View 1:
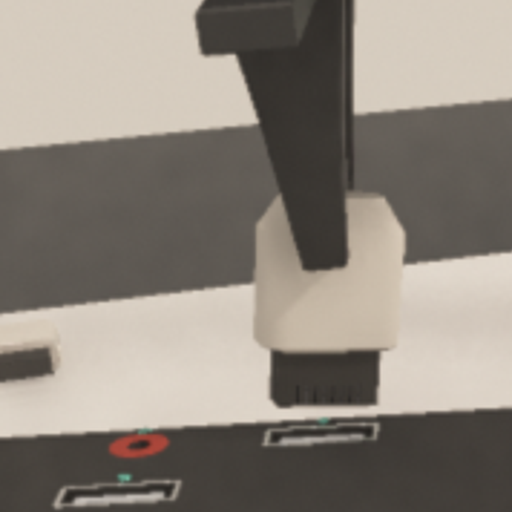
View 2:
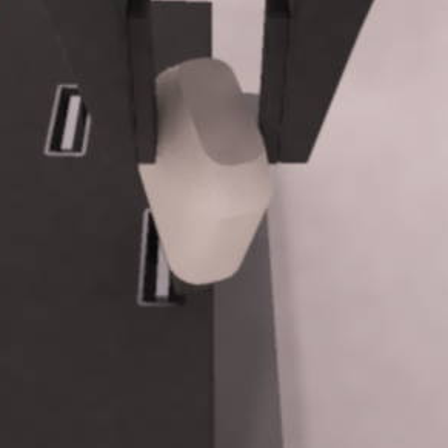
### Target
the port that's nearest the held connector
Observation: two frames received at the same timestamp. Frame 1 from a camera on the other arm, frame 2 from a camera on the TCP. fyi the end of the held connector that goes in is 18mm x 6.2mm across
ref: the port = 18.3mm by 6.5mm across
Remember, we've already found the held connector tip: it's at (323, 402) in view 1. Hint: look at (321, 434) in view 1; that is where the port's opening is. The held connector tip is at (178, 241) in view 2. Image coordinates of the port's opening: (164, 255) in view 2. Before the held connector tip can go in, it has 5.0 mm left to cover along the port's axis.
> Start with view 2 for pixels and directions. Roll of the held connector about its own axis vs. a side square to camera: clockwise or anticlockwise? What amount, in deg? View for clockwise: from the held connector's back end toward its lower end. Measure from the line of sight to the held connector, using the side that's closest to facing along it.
Anticlockwise, 32.1°

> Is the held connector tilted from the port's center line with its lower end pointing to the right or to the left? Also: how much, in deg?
Left, 7.5°

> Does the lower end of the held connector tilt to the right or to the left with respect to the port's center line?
Left

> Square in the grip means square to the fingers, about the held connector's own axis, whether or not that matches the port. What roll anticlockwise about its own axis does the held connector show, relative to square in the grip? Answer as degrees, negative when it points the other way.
+18.2

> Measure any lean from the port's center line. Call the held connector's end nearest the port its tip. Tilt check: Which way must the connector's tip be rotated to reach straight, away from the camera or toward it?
The tip must be rotated 7.8° toward the camera.

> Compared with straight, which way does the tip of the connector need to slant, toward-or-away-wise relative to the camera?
Toward the camera

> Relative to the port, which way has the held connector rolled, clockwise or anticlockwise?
Anticlockwise

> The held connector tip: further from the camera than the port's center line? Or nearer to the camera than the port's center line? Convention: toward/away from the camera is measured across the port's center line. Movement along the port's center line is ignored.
Nearer
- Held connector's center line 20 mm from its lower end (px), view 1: (328, 290)
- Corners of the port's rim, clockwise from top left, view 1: (270, 430), (374, 424), (372, 438), (267, 445)
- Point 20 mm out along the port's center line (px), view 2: (163, 179)
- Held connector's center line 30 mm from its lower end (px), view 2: (210, 137)
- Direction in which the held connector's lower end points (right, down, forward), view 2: [-0.17, 0.62, 0.77]
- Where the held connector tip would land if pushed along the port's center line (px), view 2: (178, 258)
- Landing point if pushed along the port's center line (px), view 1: (326, 428)
